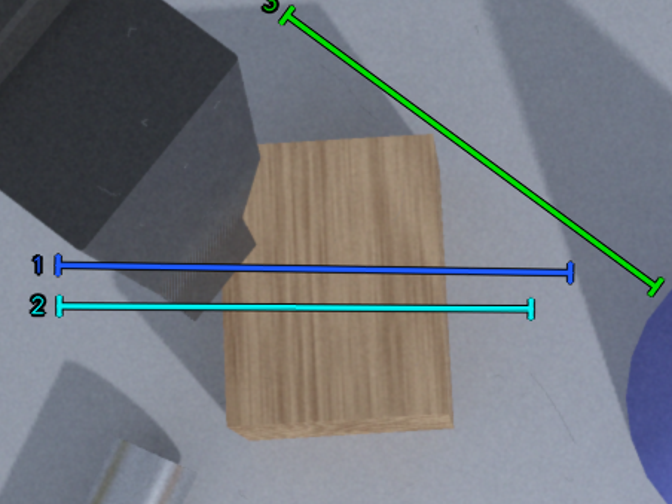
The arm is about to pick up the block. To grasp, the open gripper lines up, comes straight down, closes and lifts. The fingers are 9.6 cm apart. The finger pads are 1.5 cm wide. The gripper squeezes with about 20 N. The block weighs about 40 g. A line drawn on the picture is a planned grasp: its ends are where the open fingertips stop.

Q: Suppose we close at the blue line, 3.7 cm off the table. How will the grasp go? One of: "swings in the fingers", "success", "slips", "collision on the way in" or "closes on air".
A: closes on air
